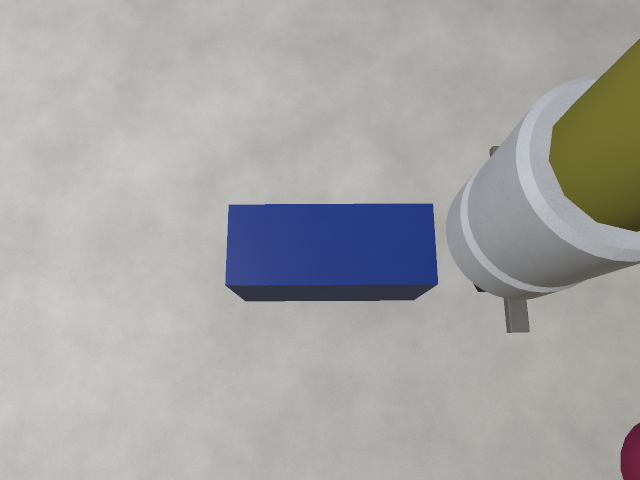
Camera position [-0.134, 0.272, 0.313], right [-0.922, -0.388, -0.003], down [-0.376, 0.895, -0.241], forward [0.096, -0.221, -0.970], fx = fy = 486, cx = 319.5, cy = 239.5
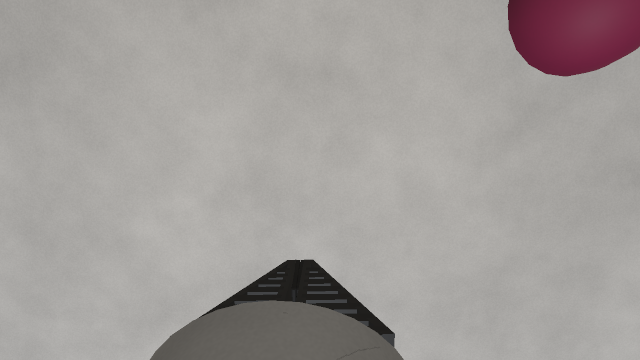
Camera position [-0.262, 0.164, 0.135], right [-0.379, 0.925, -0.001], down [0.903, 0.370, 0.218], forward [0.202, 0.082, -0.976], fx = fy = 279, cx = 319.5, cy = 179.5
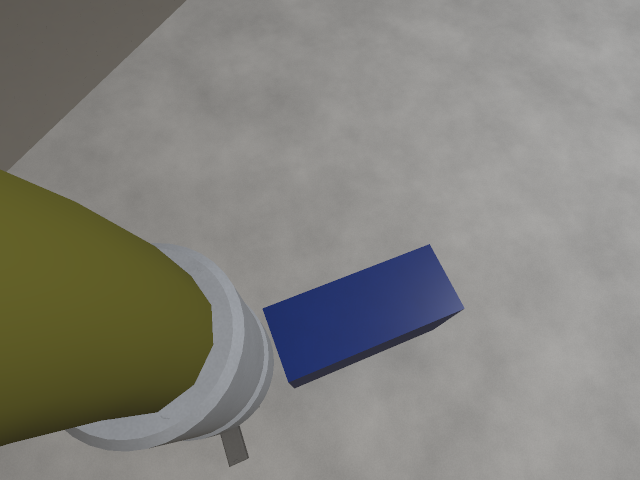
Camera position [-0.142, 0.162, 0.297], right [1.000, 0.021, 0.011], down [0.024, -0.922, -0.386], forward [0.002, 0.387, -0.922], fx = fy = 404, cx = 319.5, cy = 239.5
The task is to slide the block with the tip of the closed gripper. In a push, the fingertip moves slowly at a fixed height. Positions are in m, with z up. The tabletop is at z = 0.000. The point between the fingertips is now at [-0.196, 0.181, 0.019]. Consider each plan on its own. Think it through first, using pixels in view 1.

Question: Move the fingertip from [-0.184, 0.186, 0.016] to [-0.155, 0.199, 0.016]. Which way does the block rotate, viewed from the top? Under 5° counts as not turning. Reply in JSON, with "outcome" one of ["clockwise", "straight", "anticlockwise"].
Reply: Center of mass: [330, 257]
Path: [448, 262] to [397, 262]
The line of the push goes through the center of mass.
That leaves almost no lever to turn it.
Answer: {"outcome": "straight"}

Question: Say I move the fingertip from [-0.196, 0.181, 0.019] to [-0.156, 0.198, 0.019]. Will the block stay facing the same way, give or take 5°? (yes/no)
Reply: Center of mass: [330, 257]
Path: [471, 260] to [400, 261]
The line of the push goes through the center of mass.
That leaves almost no lever to turn it.
Answer: yes
